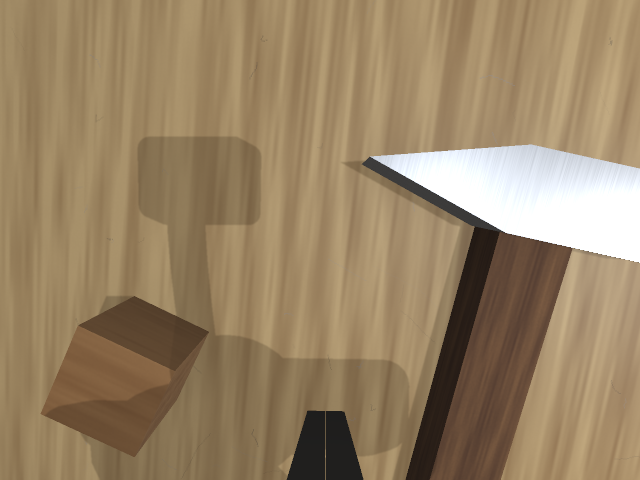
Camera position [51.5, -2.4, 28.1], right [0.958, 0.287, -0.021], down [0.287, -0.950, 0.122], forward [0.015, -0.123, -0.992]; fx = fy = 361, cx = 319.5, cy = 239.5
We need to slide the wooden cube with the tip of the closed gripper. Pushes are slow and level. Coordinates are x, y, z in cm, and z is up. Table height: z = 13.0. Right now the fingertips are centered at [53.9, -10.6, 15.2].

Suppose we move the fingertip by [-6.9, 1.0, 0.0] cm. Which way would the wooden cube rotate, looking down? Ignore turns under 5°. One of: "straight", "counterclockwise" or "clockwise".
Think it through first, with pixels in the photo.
The push goes from [325, 418] to [159, 344].
In the photo, it goes mostly left.
The center of mass is at [134, 368]. Projected to the push's height, it's at [129, 372].
The push's line passes above the center of mass.
Pushing left, above the center of mass, turns it counterclockwise.
Answer: counterclockwise

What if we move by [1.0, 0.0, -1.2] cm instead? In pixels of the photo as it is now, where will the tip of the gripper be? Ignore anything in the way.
[349, 407]

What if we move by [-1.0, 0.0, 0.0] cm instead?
[300, 411]
